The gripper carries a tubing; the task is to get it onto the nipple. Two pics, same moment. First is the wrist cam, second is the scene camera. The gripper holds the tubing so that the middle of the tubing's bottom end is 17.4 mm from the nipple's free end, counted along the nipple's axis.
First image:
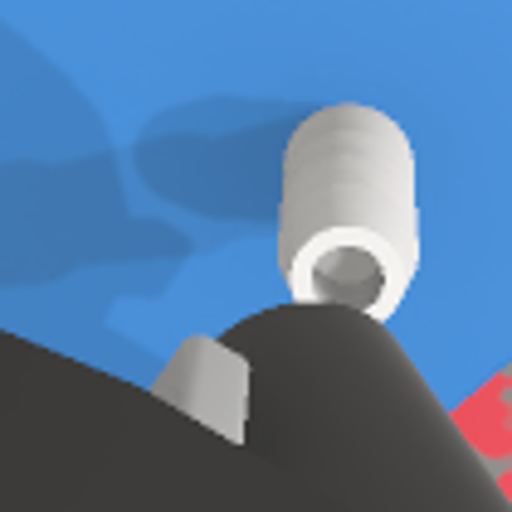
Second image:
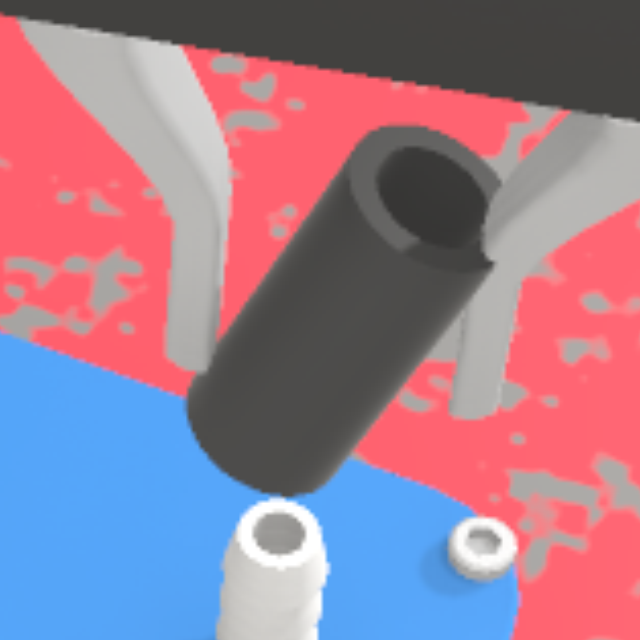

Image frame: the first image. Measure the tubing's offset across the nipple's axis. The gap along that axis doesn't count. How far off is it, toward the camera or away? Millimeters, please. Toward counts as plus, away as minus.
-0.7 mm
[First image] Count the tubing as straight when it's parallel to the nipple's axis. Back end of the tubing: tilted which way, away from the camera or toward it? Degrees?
Away from the camera, 7°
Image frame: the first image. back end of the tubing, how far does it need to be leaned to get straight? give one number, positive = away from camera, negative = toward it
-7°
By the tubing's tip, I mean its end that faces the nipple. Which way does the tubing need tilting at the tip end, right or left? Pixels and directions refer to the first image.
Right
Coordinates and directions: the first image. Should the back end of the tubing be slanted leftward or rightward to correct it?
It should be slanted leftward.
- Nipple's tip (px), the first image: x=347, y=279
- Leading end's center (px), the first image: x=291, y=409
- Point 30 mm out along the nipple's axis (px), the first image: x=345, y=505
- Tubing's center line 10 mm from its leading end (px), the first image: x=351, y=508
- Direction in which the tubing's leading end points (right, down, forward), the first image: [-0.34, -0.57, 0.74]
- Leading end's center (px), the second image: x=263, y=426
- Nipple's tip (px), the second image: x=279, y=533
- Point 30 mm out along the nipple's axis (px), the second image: x=306, y=312
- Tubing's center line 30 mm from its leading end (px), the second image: x=431, y=199
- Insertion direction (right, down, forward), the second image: [-0.04, 0.58, 0.81]
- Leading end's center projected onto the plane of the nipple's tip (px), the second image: x=249, y=549
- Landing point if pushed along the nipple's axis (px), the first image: x=298, y=289
